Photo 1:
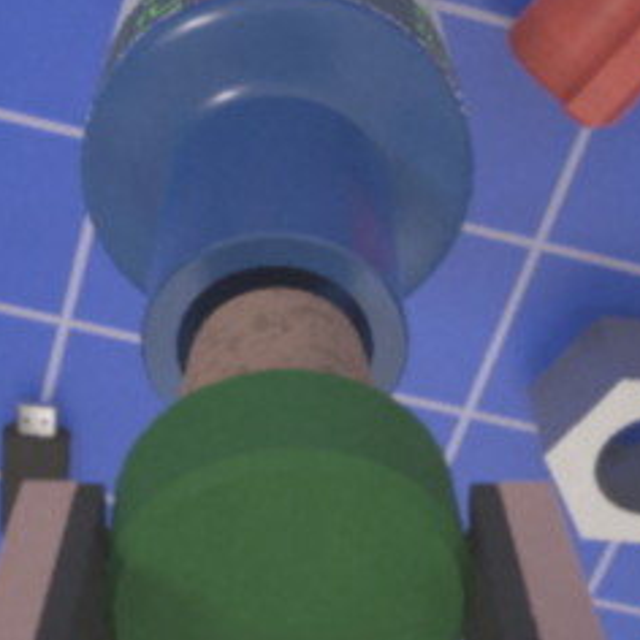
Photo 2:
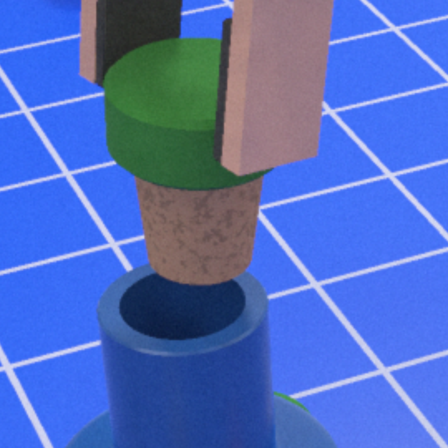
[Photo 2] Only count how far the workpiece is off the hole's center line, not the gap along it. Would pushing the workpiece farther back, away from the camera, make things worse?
Yes
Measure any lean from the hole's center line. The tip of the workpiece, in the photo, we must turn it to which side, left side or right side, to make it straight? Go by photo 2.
right
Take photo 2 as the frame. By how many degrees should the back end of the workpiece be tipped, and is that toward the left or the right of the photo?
3.2°, toward the left.
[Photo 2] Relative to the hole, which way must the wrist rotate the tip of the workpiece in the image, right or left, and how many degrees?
Right, 3.2 degrees
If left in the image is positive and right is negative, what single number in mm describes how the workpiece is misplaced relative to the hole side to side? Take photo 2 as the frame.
-3 mm
